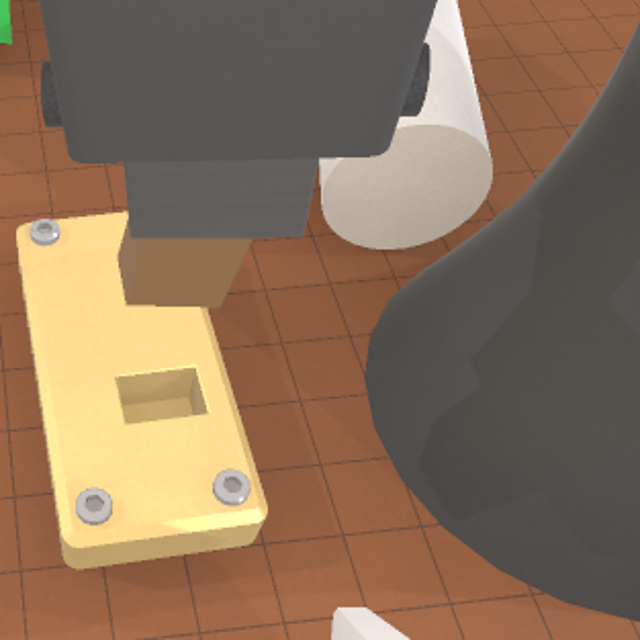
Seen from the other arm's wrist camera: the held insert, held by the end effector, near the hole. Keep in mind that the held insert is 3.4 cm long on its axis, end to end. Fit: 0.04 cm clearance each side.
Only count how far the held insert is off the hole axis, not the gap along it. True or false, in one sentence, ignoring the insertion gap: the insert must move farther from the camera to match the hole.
True, it must move farther from the camera.
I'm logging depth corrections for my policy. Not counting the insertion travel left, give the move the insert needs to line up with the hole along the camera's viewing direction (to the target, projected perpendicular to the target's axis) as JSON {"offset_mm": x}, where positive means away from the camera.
{"offset_mm": 1}
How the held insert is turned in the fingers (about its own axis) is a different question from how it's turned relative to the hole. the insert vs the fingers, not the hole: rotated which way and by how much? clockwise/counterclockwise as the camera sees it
counterclockwise, 13°
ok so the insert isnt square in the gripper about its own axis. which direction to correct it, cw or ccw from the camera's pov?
cw
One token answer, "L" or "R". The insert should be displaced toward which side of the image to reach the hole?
R
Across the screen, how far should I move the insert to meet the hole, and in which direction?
2 mm to the right
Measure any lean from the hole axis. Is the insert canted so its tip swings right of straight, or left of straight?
Left
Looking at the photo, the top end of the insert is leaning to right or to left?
right
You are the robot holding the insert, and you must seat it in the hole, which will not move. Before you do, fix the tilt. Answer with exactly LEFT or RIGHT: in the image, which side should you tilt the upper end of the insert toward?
LEFT
